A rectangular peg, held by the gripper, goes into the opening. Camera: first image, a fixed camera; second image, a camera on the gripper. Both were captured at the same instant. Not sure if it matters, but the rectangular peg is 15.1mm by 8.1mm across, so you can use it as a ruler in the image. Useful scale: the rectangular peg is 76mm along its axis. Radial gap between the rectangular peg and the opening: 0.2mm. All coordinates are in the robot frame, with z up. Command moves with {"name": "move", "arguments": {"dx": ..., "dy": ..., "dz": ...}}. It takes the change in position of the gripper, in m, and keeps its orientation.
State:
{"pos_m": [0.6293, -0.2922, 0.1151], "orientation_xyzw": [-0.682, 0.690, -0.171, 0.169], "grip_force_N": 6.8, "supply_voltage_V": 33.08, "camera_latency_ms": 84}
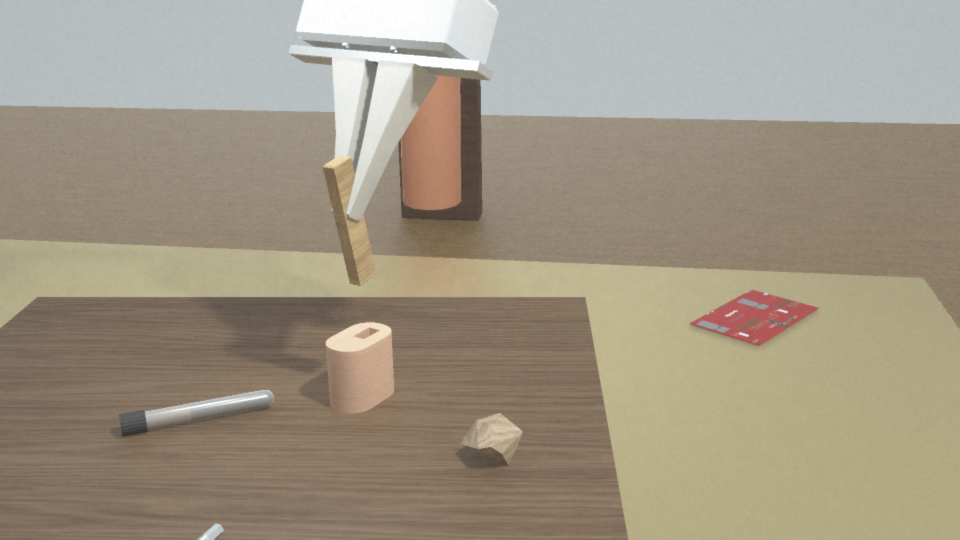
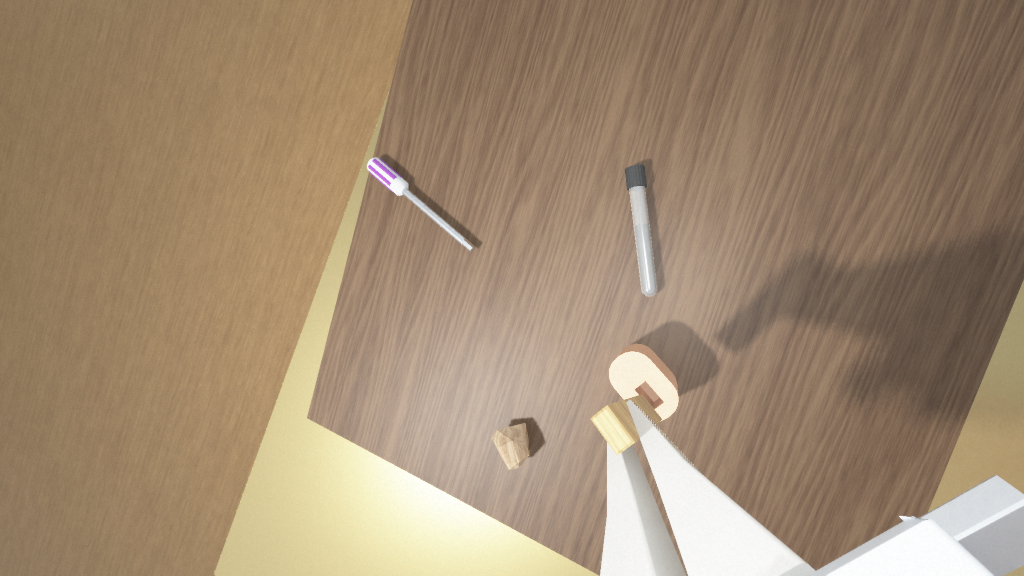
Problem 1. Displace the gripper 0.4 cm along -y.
{"name": "move", "arguments": {"dx": 0.0000, "dy": -0.0040, "dz": 0.0000}}
